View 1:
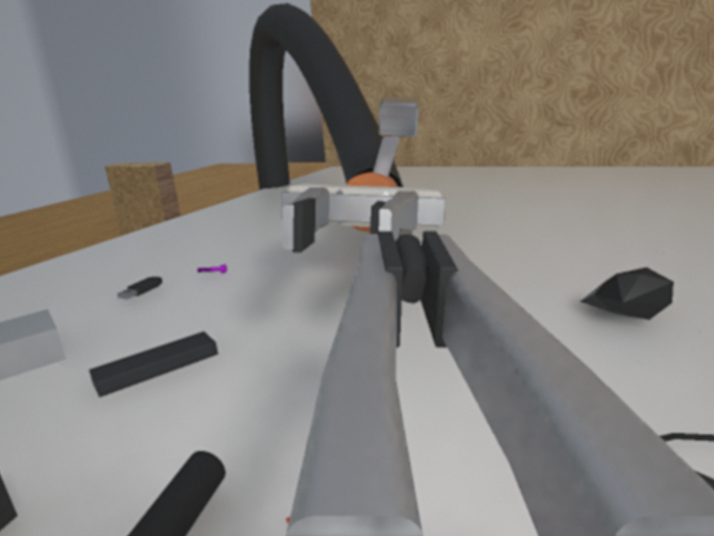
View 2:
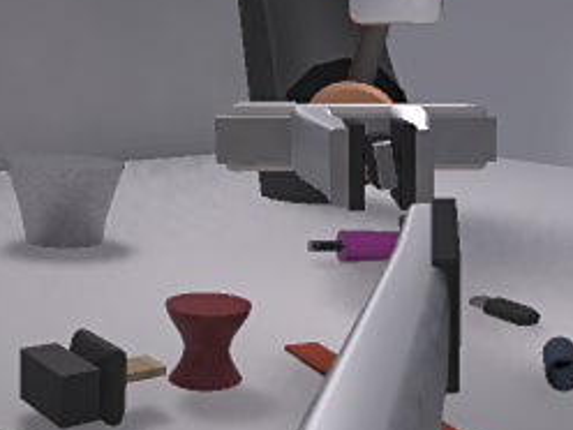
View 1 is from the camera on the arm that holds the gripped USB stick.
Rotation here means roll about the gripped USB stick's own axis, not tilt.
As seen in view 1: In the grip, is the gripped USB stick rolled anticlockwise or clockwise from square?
Clockwise

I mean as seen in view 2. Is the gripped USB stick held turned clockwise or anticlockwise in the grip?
Anticlockwise
